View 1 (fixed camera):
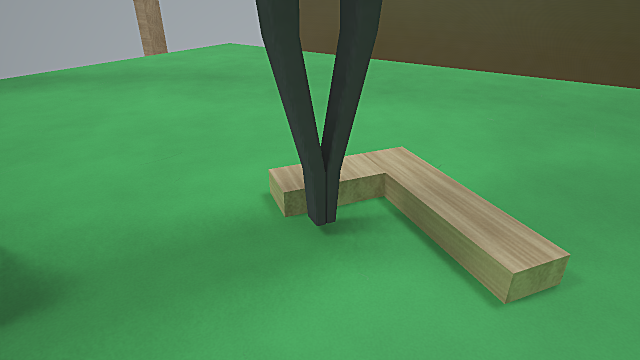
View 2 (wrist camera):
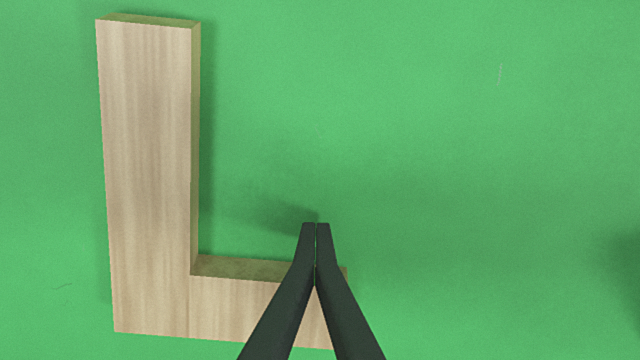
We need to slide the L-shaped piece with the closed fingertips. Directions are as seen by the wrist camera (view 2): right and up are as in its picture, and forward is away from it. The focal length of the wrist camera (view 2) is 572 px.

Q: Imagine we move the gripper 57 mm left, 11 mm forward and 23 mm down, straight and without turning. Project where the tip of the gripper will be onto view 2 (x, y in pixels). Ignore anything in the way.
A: (144, 301)

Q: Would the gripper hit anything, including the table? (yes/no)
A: yes
